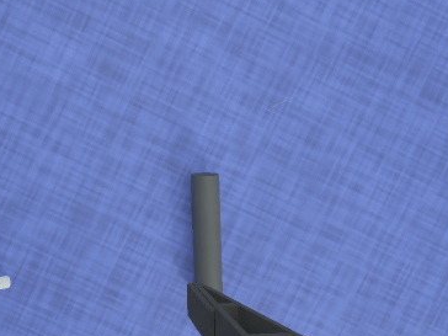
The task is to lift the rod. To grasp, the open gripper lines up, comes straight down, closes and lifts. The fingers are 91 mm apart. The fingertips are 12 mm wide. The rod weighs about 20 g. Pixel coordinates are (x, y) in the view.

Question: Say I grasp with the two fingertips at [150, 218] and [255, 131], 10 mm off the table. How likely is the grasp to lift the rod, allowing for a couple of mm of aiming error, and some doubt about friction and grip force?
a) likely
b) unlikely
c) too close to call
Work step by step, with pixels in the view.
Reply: Way in: clear.
The fingers overlap it by 8 mm from their tips.
They meet a corner or a slope.
That's too steep for friction to hold.
Answer: b
